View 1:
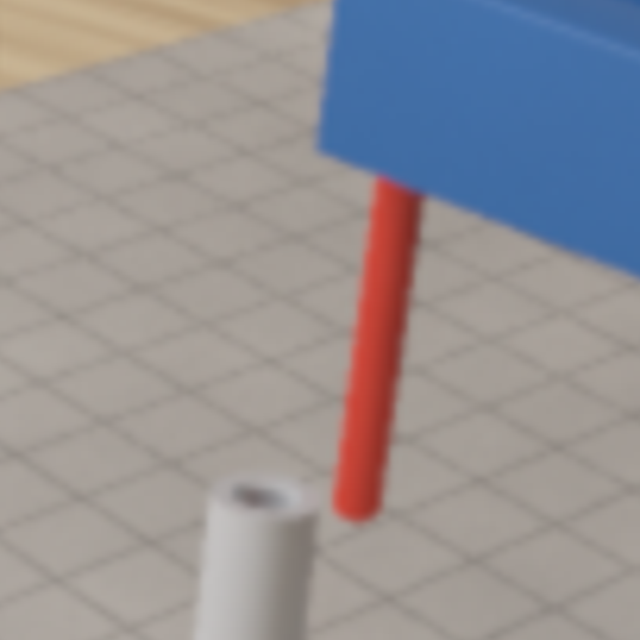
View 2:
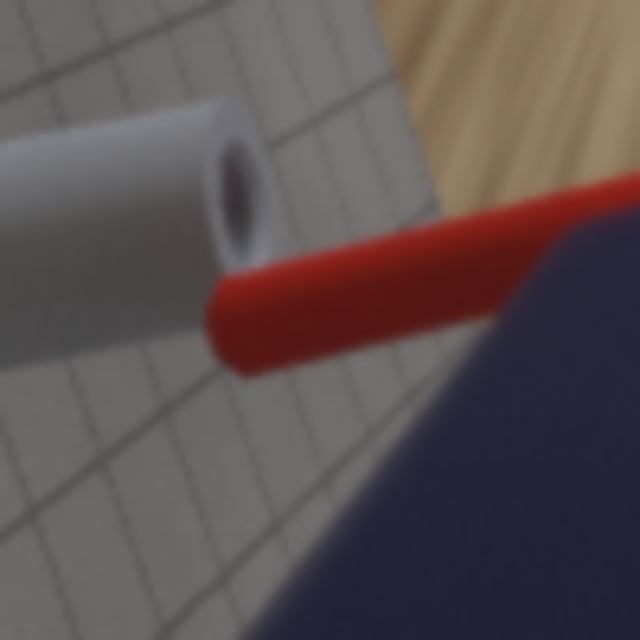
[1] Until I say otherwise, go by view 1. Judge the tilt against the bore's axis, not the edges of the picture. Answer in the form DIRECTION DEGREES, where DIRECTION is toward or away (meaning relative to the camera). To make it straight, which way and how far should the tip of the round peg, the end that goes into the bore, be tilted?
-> toward 6
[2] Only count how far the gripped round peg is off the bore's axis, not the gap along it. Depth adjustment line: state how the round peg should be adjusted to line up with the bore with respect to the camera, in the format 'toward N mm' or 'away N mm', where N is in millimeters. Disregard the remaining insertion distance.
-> away 3 mm
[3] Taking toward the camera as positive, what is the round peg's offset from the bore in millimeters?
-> 3 mm
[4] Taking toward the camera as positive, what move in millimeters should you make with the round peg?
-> -3 mm
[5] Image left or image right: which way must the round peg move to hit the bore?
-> Image left
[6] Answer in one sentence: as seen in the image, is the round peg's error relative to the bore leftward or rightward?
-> Its error is rightward.
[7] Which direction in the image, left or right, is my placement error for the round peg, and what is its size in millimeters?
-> Right, 8 mm
